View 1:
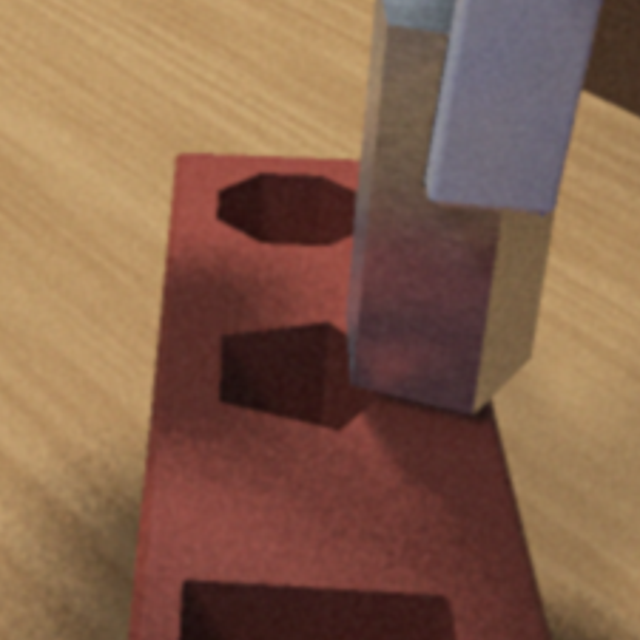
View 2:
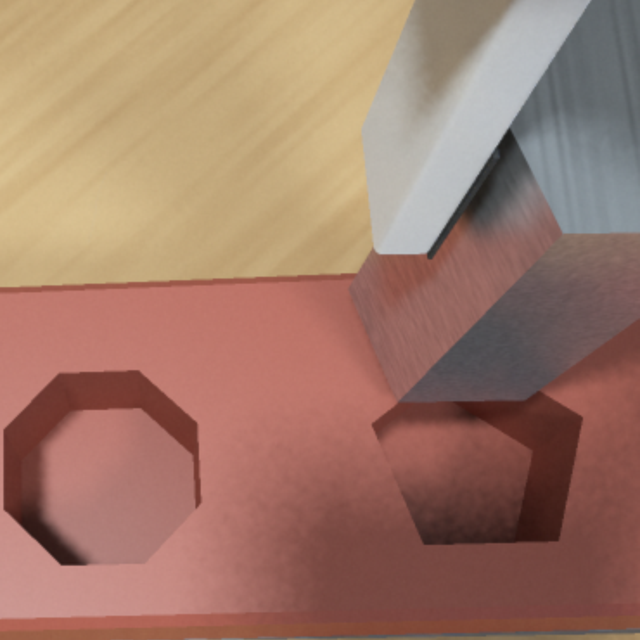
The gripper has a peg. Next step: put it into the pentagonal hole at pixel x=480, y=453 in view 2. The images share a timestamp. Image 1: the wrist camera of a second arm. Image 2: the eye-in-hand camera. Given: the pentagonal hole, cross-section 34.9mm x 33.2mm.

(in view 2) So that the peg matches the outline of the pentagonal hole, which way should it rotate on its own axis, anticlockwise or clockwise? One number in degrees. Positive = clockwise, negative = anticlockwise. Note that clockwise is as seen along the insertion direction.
0
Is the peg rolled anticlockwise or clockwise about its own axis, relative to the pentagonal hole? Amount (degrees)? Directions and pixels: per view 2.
0°
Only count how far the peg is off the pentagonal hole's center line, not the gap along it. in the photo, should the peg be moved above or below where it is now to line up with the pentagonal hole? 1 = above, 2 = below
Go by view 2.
2
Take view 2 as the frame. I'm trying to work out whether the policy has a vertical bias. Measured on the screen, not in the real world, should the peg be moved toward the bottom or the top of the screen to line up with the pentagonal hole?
Bottom
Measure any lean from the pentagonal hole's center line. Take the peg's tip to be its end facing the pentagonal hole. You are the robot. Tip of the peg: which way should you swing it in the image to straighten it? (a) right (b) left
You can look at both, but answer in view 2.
a
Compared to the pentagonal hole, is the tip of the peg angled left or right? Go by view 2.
Left.
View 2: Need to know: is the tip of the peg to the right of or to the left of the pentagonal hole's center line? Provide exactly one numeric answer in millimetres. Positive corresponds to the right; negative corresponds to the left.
-3.5
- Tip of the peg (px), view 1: x=429, y=353
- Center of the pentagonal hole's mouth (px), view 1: x=302, y=371
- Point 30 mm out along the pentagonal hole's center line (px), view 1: x=312, y=226
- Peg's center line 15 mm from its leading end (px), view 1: x=438, y=284
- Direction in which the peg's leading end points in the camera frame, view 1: [0.00, 0.88, 0.47]
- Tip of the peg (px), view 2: x=451, y=318
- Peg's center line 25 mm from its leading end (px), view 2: x=502, y=262
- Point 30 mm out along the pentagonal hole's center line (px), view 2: x=538, y=408
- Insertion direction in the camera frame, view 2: [0.06, 0.27, 0.96]
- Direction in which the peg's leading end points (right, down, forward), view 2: [0.01, 0.28, 0.96]
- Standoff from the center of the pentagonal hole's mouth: 3.3 mm
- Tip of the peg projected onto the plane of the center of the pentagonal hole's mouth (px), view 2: x=447, y=324
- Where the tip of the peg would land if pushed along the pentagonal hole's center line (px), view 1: x=428, y=368
